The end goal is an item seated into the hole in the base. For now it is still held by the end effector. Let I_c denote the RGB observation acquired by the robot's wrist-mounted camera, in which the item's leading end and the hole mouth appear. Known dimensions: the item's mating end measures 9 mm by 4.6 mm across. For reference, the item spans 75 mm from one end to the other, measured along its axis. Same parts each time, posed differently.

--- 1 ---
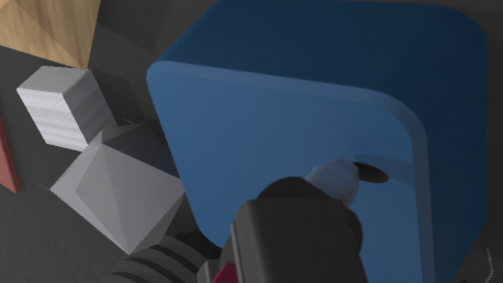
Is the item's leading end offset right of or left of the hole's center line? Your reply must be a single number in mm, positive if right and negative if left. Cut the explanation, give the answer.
-3.1

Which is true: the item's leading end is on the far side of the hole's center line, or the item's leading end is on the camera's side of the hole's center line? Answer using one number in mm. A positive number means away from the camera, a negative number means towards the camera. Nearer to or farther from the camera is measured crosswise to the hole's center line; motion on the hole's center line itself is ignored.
-1.9
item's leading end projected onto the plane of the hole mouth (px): (352, 158)

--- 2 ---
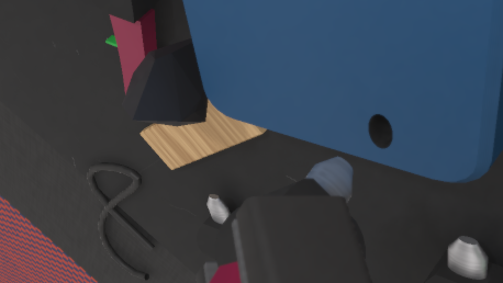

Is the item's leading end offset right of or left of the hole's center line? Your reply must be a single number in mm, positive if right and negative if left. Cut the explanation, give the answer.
-1.3

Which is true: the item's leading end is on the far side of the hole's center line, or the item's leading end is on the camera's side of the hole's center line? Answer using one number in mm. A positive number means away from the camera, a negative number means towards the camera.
-2.4
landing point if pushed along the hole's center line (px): (380, 121)

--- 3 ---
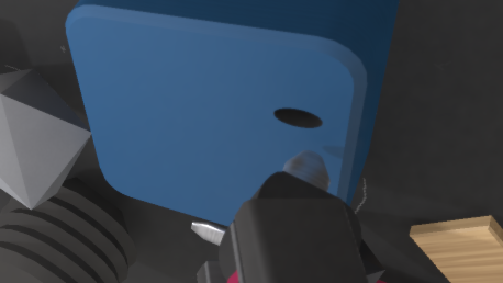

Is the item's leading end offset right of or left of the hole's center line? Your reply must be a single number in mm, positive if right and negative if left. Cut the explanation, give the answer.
5.2

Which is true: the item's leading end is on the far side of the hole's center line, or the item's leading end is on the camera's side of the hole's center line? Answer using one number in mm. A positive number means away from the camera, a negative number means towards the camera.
6.1
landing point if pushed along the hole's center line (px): (316, 146)
